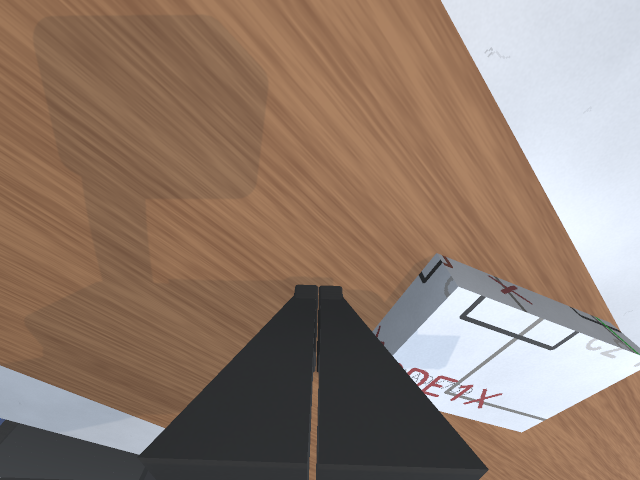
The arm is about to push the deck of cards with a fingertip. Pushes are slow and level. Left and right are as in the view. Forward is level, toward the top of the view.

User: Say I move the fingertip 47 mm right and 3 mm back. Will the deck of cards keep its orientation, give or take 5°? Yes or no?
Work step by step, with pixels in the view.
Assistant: The push goes from (318, 294) to (444, 303).
In the view, it goes mostly right.
The center of mass is at (485, 356). Projected to the push's height, it's at (482, 351).
The push's line passes above the center of mass.
Pushing right, above the center of mass, turns it clockwise.
Answer: No

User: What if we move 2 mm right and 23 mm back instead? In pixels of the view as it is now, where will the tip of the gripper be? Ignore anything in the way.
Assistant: (323, 335)

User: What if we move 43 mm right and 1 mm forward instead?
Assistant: (435, 294)
